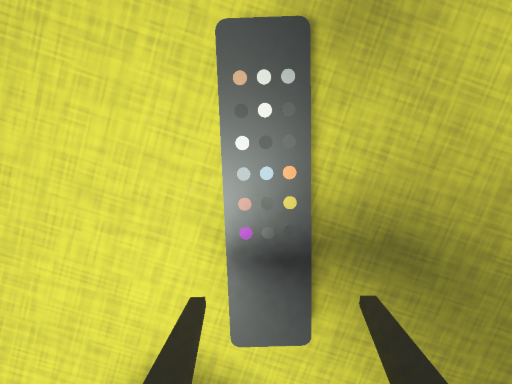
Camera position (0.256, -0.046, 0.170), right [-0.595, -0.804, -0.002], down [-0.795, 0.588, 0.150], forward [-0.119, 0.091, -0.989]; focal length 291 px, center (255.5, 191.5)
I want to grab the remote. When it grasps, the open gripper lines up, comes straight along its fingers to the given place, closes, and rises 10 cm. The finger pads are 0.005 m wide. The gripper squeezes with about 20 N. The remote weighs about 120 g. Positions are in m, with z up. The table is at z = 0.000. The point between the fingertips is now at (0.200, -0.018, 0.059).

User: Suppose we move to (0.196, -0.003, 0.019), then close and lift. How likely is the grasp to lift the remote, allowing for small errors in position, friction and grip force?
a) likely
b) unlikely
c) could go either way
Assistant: c

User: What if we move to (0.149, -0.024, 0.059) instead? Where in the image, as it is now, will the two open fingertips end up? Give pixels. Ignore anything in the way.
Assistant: (289, 381) and (436, 380)

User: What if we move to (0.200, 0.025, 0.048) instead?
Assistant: (138, 338) and (274, 337)
